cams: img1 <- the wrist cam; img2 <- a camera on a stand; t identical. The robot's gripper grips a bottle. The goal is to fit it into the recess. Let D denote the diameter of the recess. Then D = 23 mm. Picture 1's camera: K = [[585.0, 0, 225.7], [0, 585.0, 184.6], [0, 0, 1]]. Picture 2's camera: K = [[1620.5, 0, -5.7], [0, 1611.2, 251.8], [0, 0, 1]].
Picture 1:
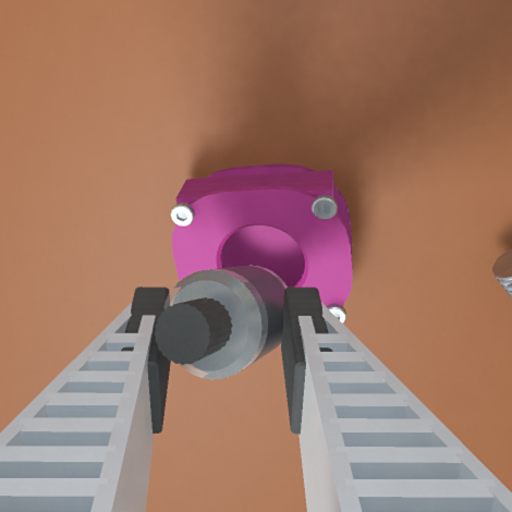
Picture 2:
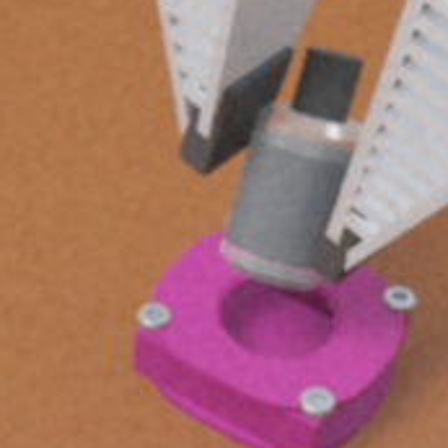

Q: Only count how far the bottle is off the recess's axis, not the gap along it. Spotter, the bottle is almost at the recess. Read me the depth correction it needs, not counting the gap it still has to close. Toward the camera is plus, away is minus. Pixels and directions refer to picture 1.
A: +4 mm

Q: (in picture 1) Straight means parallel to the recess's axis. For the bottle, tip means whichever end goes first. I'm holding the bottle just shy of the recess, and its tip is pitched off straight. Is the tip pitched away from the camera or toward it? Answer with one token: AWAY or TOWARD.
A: AWAY
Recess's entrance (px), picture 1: [261, 264]
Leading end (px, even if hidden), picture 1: [253, 308]
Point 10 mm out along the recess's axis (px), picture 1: [256, 286]
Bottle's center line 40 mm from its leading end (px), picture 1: [190, 330]
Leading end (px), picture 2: [272, 273]
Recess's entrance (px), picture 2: [277, 312]
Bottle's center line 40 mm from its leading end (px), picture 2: [330, 74]
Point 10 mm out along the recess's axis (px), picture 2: [283, 278]
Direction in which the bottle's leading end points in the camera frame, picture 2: [-0.23, 0.94, 0.26]
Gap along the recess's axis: 14 mm
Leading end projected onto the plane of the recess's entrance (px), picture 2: [264, 322]
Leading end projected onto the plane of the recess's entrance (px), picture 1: [261, 276]
